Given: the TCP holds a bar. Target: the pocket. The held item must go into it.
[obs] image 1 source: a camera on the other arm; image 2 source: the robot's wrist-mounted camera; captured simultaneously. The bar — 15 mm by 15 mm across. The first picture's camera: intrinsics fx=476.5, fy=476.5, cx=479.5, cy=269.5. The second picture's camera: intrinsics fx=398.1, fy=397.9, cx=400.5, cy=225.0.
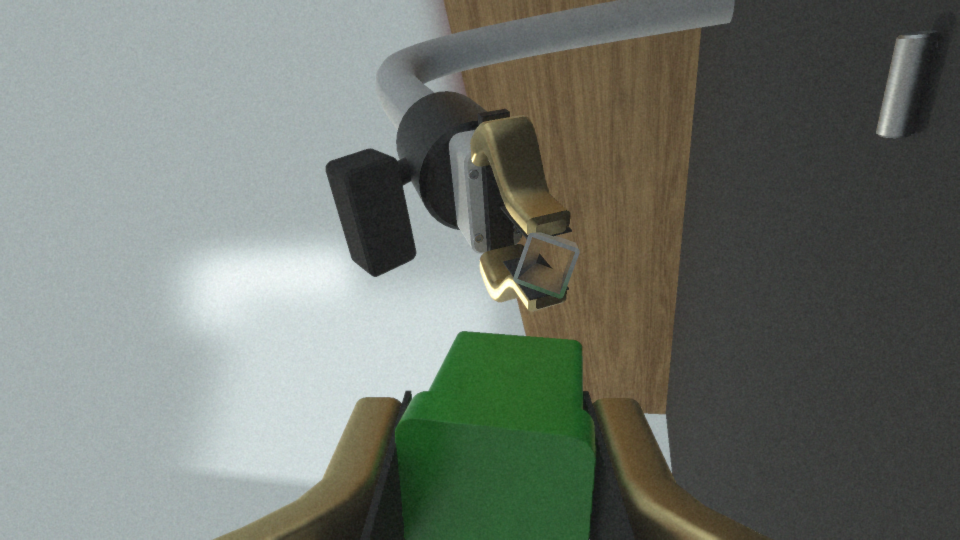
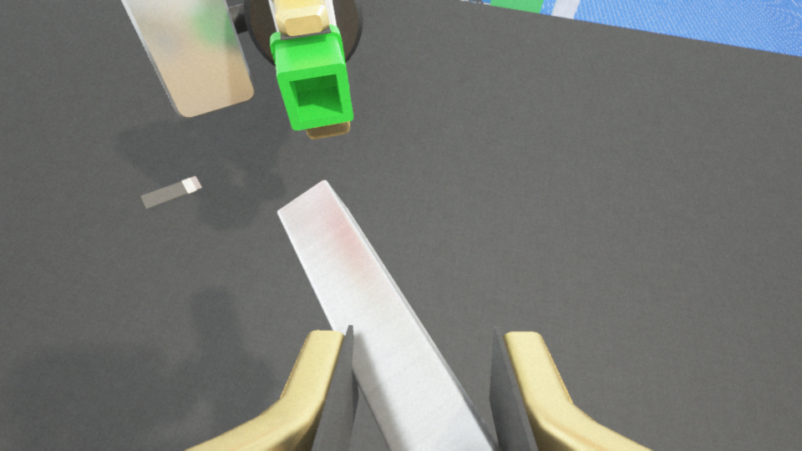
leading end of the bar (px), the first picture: (545, 265)
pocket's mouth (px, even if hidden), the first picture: (517, 389)
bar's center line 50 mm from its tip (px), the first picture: (552, 256)
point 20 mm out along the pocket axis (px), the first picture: (528, 338)
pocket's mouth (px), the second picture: (317, 98)
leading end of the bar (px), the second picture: (314, 211)
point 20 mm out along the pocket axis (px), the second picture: (323, 132)
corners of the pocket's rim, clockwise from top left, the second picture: (288, 81), (336, 73), (343, 114), (300, 121)
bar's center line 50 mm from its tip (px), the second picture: (405, 373)
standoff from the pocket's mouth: 52.0 mm
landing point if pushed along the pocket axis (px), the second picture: (300, 105)
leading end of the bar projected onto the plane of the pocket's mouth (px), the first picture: (526, 361)
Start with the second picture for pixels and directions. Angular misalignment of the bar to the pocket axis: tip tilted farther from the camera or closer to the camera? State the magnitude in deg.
farther, 2°
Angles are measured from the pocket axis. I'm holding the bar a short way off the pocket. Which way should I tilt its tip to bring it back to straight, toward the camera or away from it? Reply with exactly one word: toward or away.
toward
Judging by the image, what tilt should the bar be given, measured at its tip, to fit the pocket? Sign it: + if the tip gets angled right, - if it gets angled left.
15°
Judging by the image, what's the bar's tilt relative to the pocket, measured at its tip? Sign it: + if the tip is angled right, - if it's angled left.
-15°
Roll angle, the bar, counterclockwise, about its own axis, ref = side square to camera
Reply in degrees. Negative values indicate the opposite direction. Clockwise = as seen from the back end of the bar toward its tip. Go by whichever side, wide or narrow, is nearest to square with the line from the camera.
9
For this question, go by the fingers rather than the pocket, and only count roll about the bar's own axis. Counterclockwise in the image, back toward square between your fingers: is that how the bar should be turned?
No
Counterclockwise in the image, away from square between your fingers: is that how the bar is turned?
Yes
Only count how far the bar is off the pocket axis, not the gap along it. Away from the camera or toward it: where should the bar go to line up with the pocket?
Toward it
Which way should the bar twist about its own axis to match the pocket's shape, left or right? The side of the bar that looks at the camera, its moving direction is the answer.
right
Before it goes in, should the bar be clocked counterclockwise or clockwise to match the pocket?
clockwise
